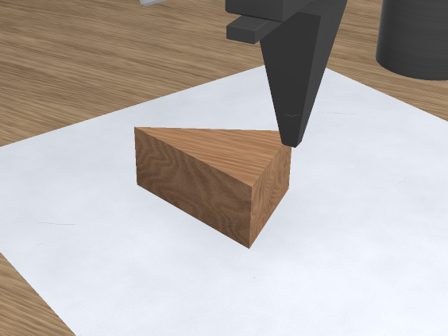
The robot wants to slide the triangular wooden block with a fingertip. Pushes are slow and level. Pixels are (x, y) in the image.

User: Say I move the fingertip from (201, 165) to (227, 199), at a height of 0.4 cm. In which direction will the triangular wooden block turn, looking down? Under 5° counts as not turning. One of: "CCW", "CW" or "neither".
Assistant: neither
